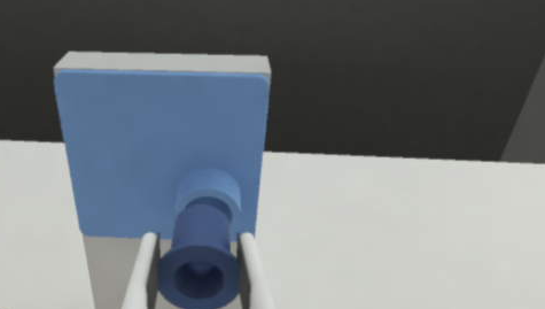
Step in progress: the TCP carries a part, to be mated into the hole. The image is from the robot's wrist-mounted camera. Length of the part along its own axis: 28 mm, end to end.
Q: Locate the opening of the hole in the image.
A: [207, 217]

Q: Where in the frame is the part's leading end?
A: [201, 228]

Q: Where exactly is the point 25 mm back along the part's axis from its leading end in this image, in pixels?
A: [199, 274]

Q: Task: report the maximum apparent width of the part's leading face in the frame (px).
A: 56 px

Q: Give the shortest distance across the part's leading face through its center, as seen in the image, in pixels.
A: 46 px

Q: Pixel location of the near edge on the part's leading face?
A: [203, 204]

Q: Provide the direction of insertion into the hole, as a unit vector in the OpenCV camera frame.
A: [0.05, -0.57, 0.82]

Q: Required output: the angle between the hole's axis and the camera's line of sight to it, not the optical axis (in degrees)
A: 35°

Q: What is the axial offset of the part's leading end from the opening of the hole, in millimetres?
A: 24 mm

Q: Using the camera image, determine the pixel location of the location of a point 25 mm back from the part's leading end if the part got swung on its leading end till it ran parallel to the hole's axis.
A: [198, 276]

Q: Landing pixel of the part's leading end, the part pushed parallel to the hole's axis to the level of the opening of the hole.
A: [204, 191]

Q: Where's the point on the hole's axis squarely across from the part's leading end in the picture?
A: [205, 255]

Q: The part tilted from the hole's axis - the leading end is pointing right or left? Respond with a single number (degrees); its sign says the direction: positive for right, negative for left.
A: -1

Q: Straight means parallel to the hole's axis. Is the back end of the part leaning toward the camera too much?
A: Yes

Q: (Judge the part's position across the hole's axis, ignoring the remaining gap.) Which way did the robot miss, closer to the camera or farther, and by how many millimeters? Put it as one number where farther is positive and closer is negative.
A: -12 mm

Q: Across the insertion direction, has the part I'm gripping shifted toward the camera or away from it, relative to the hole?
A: It has shifted toward the camera.
